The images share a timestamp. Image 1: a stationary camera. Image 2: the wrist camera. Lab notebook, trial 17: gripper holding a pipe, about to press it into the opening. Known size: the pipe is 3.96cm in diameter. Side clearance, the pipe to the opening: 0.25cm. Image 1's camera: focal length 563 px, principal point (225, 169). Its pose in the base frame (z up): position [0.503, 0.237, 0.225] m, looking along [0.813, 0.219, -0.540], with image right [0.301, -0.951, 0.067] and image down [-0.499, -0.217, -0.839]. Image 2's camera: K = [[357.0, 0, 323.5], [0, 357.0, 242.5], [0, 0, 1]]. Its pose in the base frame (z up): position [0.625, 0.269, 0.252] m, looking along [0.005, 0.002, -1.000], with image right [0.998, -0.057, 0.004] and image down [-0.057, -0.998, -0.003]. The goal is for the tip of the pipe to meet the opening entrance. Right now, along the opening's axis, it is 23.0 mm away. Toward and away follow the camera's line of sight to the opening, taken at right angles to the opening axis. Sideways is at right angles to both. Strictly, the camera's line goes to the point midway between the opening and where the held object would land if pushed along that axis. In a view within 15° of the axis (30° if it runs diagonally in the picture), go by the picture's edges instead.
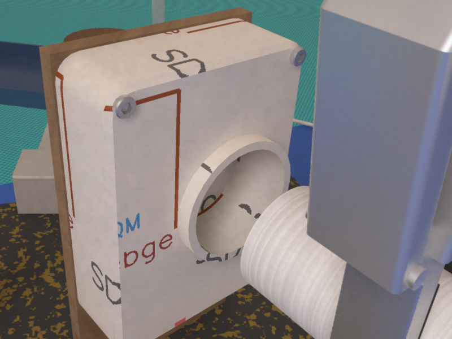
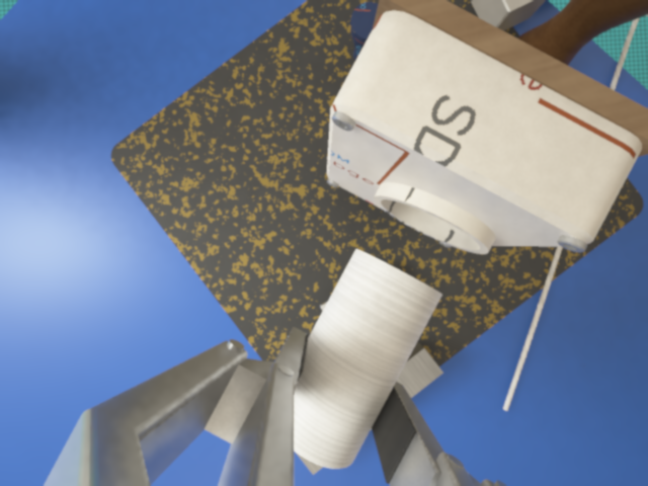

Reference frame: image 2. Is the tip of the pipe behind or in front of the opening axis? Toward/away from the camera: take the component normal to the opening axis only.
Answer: in front

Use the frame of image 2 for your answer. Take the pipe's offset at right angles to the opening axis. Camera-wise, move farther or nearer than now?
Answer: Farther
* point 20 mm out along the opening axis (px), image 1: (280, 231)
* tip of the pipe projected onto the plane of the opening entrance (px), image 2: (423, 222)
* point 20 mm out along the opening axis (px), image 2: (405, 267)
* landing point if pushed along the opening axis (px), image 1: (238, 204)
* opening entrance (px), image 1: (242, 203)
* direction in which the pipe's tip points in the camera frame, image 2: [0.47, -0.88, 0.00]
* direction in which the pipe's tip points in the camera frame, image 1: [-0.65, -0.45, 0.61]
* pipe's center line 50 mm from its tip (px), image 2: (341, 376)
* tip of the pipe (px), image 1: (282, 236)
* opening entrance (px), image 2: (427, 225)
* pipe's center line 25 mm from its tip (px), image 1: (339, 277)
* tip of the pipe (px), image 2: (397, 271)

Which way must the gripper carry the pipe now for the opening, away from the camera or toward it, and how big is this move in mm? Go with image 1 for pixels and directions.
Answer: Away from the camera, 2 mm.

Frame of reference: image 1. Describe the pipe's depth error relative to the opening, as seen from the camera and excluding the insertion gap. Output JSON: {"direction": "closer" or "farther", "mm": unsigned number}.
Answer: {"direction": "closer", "mm": 2}
